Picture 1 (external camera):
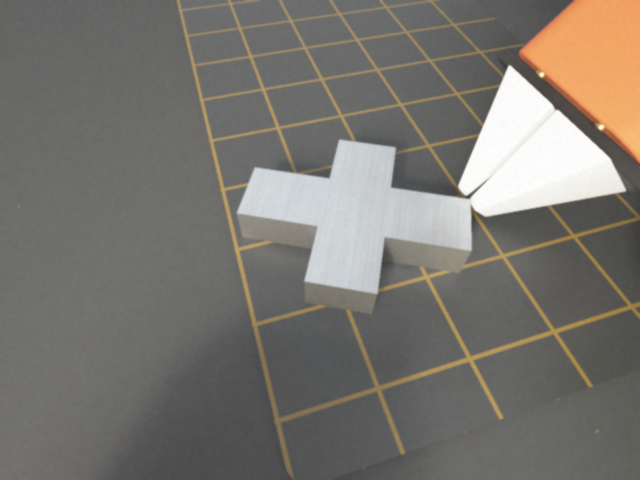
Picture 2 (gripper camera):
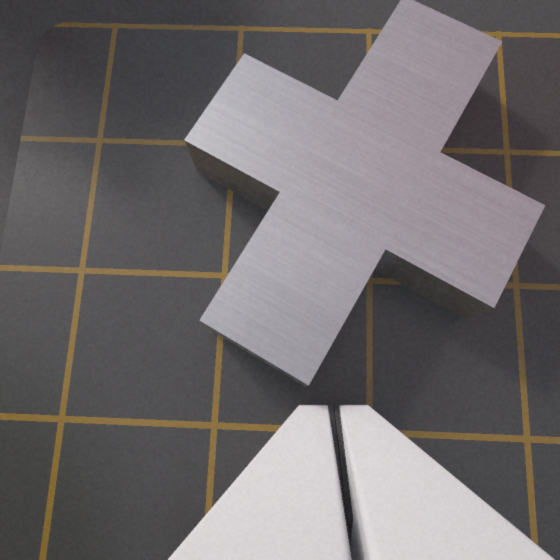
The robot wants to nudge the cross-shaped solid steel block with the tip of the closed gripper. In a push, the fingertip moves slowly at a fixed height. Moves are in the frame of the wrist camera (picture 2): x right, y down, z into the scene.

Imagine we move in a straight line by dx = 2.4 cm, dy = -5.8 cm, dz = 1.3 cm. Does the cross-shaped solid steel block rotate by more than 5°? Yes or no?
Yes

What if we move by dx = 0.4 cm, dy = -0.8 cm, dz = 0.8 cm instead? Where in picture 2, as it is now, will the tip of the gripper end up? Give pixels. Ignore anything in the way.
(345, 378)

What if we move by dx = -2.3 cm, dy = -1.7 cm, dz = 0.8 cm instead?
(236, 341)
